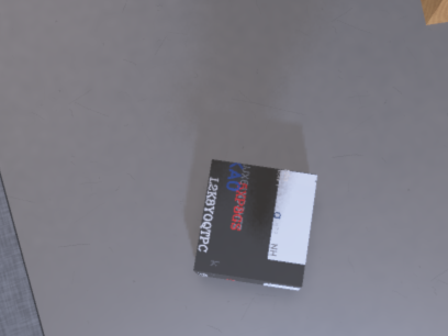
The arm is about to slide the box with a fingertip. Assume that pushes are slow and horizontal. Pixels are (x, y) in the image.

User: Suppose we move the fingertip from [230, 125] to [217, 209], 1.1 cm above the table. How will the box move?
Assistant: It slides, and turns counterclockwise by about 30° (seen from above).
